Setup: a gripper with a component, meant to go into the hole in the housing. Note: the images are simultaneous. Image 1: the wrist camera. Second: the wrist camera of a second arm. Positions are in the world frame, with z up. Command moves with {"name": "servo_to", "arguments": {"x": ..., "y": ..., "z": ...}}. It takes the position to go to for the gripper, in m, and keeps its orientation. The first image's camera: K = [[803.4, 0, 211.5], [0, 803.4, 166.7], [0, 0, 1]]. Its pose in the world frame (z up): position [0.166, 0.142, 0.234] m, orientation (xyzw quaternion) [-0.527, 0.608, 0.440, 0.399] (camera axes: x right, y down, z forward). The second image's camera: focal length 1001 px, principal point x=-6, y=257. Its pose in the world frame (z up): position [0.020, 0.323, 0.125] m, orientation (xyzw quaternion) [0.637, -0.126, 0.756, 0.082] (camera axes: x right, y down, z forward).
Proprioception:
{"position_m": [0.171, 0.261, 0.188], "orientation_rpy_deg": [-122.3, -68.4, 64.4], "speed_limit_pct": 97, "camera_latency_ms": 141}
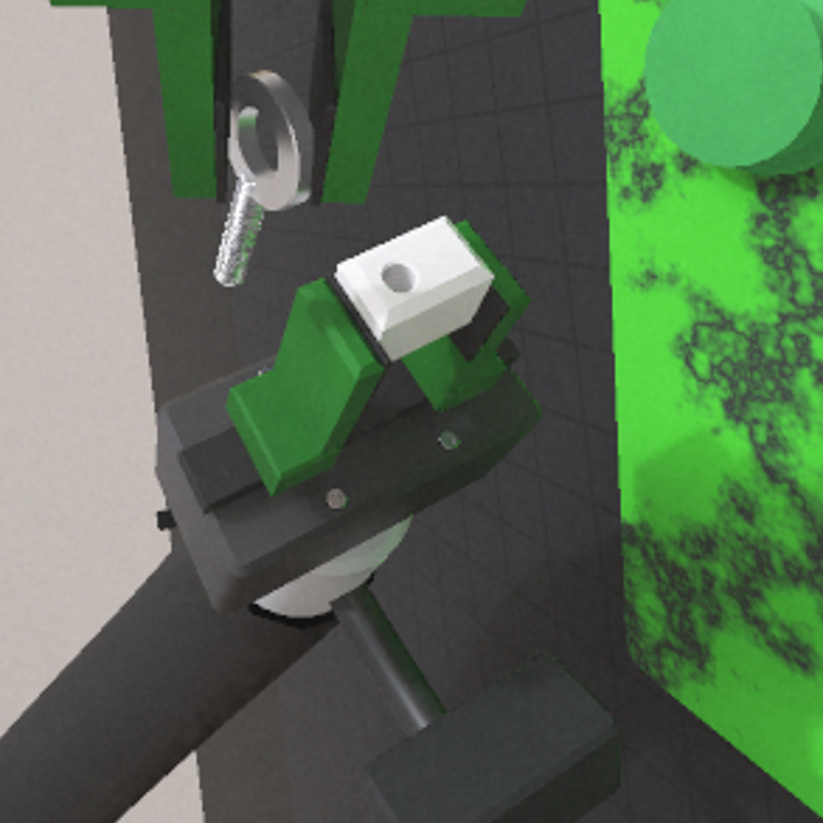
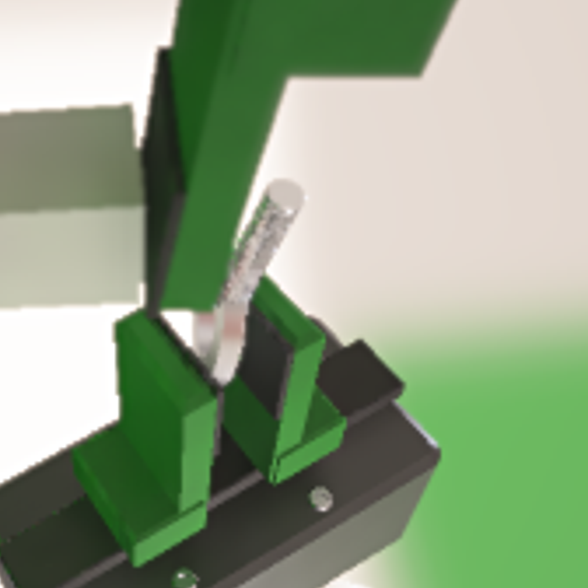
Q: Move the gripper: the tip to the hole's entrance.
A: {"name": "servo_to", "arguments": {"x": 0.166, "y": 0.254, "z": 0.156}}
